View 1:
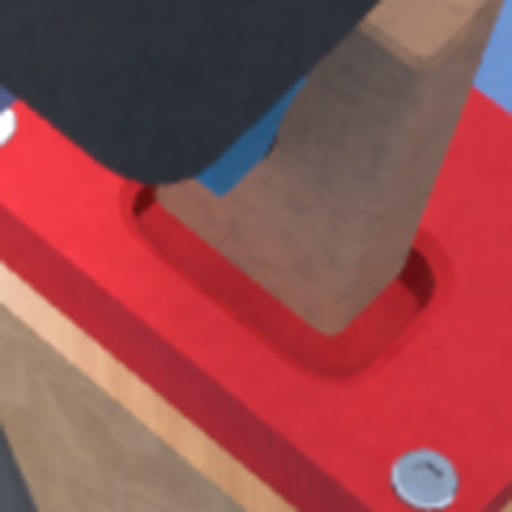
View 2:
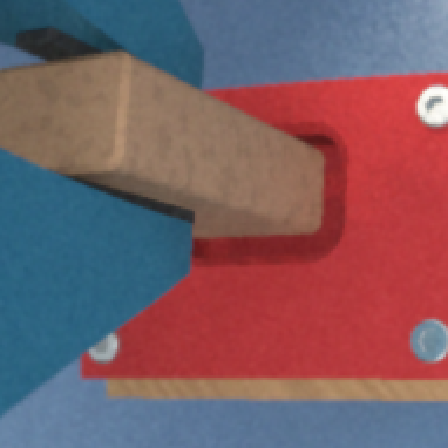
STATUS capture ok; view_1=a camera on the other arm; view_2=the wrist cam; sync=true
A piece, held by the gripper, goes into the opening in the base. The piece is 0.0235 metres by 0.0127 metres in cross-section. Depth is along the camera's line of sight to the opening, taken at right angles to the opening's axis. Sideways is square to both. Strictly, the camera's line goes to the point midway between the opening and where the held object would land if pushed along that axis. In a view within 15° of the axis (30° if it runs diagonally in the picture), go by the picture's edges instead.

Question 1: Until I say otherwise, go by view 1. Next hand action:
It's lined up and straight, so slide it straight in.
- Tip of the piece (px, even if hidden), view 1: [277, 231]
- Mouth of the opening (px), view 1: [284, 238]
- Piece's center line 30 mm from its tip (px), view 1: [319, 88]
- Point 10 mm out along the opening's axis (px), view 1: [297, 193]
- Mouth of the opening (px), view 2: [250, 194]
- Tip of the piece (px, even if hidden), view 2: [255, 194]
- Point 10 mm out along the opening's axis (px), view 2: [220, 184]
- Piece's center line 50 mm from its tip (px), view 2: [65, 127]
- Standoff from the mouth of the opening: 0.2 mm
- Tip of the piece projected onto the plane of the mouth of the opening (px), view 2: [256, 195]
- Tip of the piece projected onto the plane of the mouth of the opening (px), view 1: [277, 232]
